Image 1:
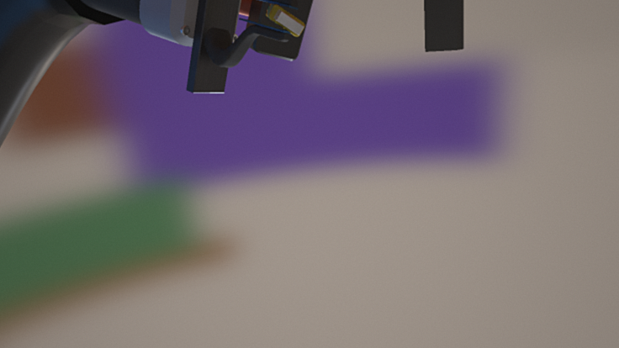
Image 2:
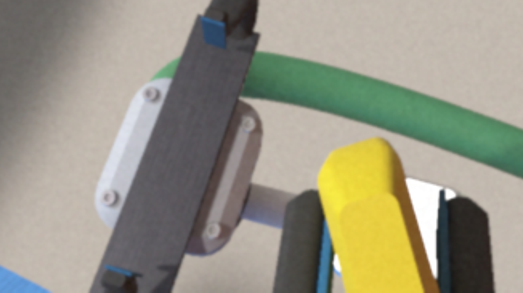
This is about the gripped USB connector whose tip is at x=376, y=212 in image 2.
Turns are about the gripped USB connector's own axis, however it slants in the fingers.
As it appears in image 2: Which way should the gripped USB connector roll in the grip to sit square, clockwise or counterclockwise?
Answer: clockwise
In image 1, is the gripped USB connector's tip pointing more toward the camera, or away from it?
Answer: toward
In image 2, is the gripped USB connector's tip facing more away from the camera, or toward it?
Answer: away
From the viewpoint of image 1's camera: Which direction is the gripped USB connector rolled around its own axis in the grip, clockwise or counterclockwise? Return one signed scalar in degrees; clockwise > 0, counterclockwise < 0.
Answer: 19
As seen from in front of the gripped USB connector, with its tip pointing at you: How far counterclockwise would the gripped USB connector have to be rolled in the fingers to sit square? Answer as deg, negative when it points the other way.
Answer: 19
